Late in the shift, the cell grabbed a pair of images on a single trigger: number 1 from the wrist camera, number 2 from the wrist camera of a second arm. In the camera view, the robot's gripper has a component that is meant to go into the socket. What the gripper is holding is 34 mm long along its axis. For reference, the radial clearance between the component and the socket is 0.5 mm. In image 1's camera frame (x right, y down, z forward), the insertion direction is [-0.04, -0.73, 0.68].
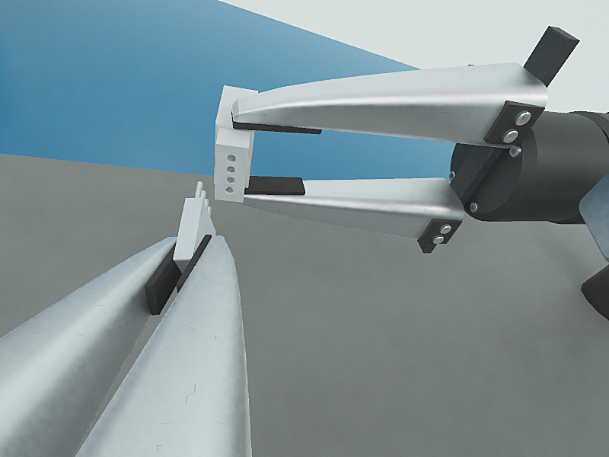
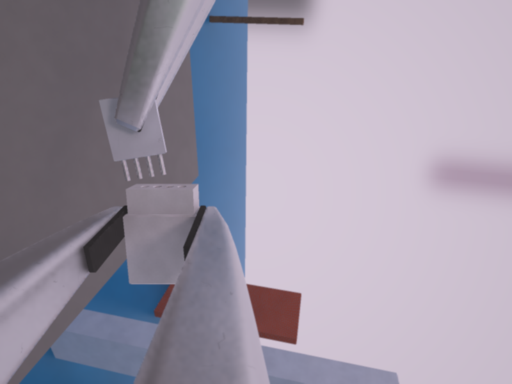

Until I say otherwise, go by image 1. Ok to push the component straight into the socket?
Not yet. Tilt the component's rear end 8° closer to the camera, pivoting on its tip. Turn it 12° clockwise, as seen from its rear end. Shift the component 7.9 mm right and 11.1 mm closer to the camera. Then push it straight in.
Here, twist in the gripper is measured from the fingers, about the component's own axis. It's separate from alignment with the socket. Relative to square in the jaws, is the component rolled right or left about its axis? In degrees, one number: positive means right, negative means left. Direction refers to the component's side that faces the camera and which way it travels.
0
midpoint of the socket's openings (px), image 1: (230, 175)
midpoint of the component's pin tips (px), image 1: (205, 196)
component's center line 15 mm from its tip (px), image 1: (199, 228)
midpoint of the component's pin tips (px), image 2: (146, 177)
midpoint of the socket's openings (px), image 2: (163, 186)
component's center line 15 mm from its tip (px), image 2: (138, 143)
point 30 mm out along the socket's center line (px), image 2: (158, 111)
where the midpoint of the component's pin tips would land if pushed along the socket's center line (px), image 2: (146, 182)
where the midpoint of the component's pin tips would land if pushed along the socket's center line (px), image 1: (205, 192)
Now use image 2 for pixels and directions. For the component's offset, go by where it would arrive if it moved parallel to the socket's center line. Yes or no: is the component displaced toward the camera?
No
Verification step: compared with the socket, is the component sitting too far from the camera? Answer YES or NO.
YES
